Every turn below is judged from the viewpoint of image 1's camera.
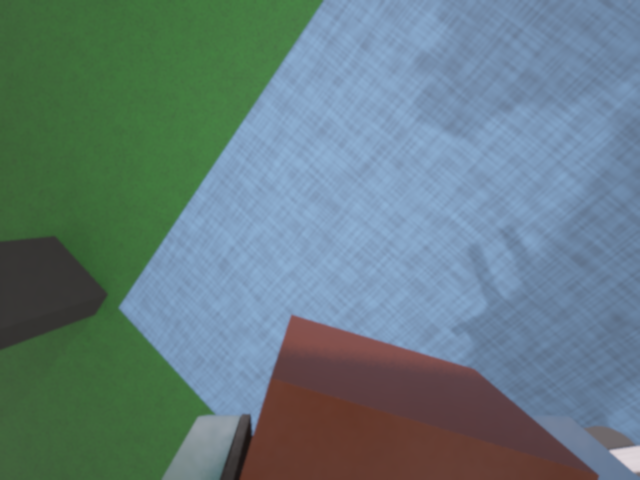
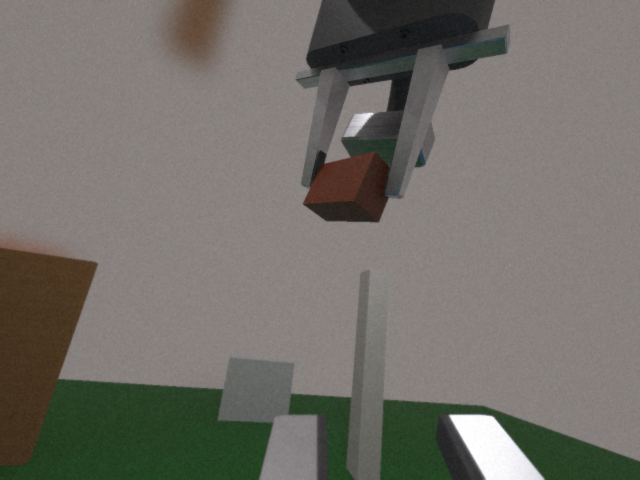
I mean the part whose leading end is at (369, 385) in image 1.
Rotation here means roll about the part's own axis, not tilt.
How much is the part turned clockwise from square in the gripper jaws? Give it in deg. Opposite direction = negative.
17
